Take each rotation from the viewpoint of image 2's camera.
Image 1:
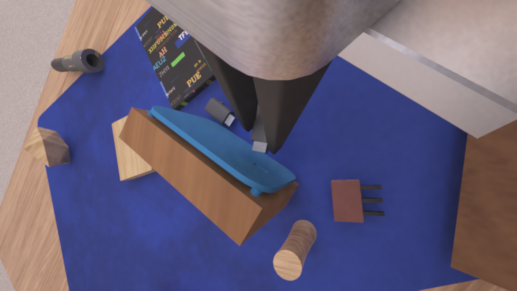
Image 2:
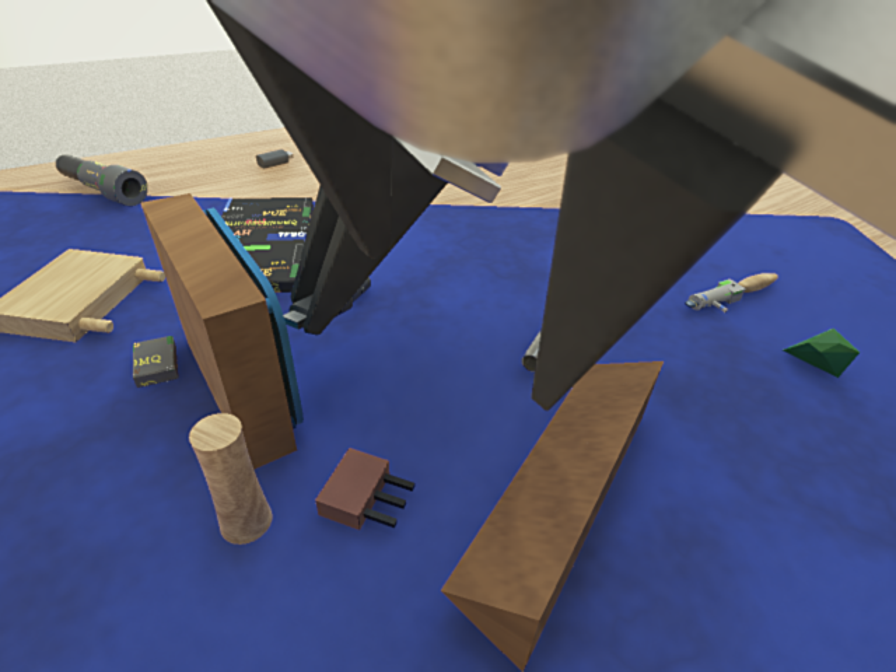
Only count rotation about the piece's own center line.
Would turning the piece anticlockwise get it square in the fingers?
No

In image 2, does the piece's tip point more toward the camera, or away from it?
Toward
